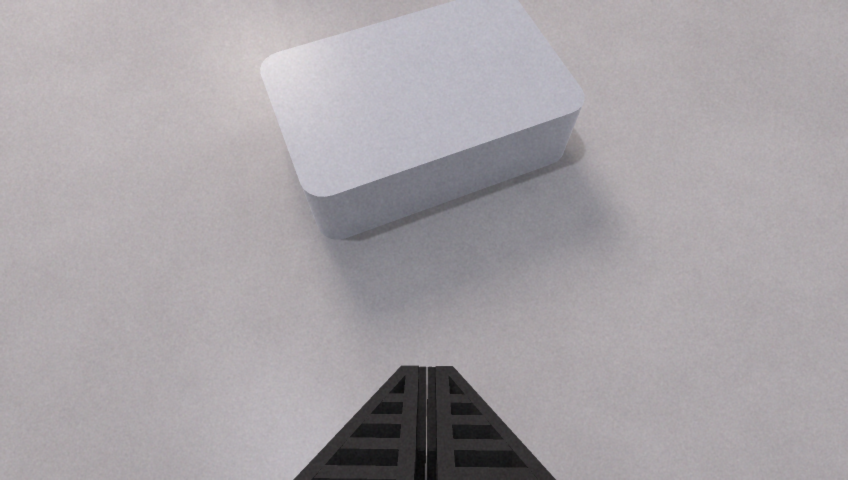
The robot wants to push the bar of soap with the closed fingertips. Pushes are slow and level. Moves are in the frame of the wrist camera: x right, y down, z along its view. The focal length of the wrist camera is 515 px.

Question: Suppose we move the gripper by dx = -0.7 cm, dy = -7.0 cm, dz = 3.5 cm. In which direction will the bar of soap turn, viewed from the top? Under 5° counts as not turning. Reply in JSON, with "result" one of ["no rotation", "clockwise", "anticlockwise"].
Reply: {"result": "clockwise"}
